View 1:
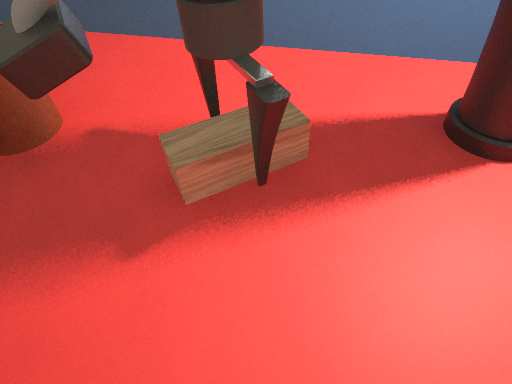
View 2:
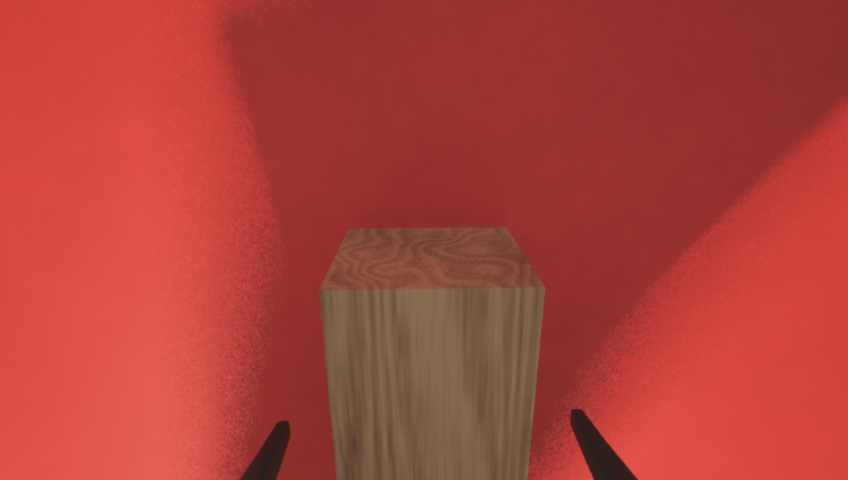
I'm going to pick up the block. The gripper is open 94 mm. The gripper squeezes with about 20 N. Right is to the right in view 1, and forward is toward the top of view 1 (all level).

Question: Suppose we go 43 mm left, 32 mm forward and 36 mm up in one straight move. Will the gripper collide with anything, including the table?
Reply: Yes.
